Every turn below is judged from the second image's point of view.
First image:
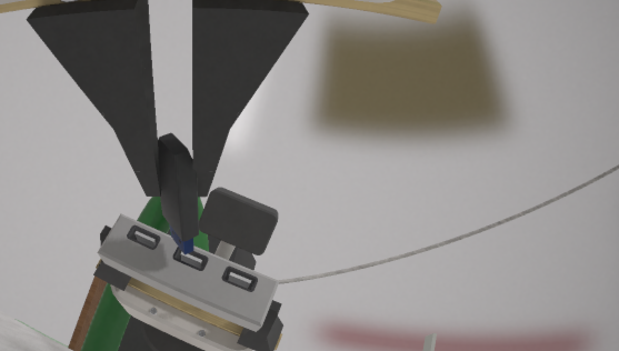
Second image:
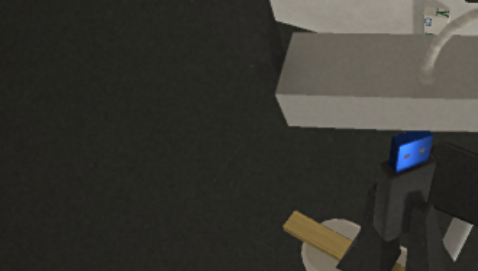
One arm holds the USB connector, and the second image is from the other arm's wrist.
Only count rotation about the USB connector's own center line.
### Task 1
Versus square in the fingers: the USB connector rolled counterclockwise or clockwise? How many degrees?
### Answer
31 degrees clockwise
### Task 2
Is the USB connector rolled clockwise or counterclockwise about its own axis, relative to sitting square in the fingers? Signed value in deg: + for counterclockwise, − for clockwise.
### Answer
-31
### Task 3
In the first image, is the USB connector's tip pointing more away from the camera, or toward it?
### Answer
away
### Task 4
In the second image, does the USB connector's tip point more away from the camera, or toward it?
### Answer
toward
